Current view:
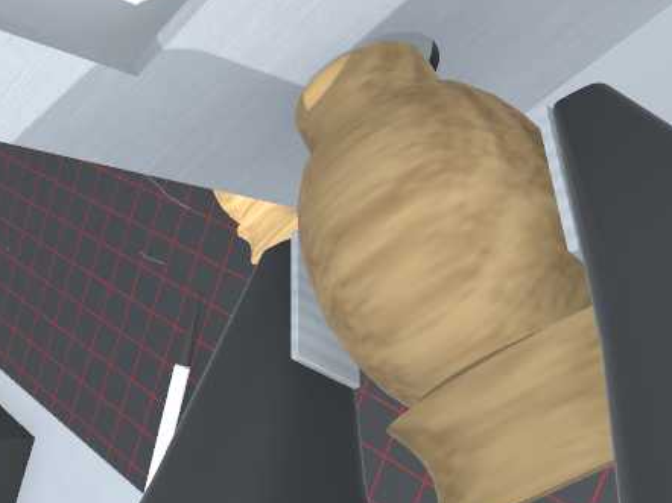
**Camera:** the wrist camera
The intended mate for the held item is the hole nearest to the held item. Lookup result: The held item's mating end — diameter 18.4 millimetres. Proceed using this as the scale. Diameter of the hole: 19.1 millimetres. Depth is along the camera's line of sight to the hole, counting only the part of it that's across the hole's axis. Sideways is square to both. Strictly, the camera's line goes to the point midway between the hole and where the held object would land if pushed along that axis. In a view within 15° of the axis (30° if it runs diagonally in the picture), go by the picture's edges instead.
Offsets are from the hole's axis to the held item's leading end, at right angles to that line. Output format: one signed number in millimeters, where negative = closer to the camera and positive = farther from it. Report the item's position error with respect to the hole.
-1.4
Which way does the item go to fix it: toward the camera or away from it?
Away from the camera, 1.4 mm.
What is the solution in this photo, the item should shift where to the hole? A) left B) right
B
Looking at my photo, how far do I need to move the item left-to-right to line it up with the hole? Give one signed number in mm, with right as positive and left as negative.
+1.6 mm
